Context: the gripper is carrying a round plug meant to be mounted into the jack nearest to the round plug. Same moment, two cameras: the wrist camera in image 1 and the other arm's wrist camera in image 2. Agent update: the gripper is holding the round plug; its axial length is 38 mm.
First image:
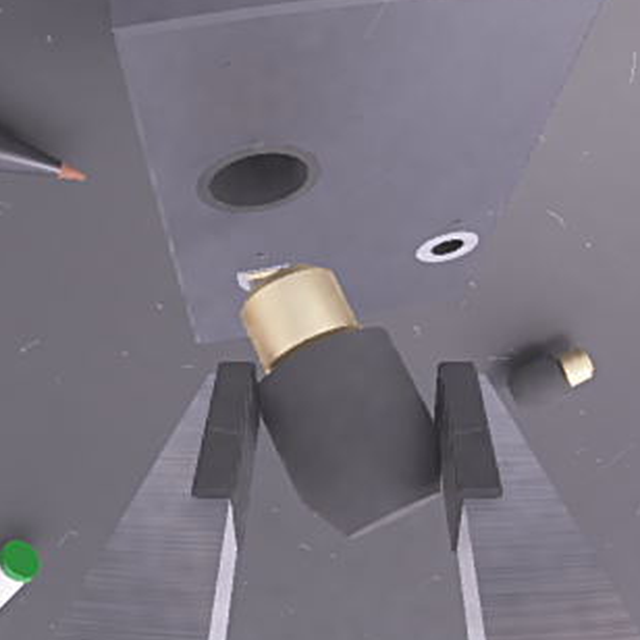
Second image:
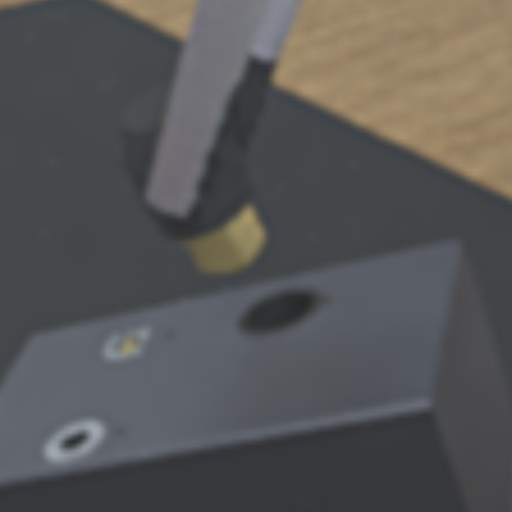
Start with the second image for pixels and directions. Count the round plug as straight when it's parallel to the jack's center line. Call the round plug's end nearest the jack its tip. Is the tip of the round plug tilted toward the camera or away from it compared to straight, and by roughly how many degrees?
Away from the camera, 12°
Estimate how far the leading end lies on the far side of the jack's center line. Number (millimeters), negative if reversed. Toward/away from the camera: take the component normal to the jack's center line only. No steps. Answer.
1.3
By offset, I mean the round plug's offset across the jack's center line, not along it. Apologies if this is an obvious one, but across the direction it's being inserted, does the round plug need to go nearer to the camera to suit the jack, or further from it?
nearer
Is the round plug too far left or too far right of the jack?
left
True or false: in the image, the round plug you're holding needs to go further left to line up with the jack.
False
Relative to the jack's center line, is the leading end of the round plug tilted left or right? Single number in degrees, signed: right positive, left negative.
5
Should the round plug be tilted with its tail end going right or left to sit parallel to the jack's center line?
right
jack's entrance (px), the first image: [259, 180]
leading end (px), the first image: [280, 283]
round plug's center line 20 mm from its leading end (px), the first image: [338, 403]
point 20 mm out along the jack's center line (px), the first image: [283, 302]
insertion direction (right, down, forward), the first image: [-0.22, -0.90, 0.37]
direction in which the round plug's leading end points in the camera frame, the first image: [-0.43, -0.84, 0.34]
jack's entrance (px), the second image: [279, 311]
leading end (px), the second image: [233, 255]
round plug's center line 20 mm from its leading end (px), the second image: [193, 180]
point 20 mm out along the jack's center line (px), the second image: [246, 228]
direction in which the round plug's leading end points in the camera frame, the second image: [0.39, 0.63, 0.67]
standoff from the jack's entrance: 15.2 mm
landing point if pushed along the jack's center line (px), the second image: [258, 317]
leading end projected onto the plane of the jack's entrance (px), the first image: [263, 195]
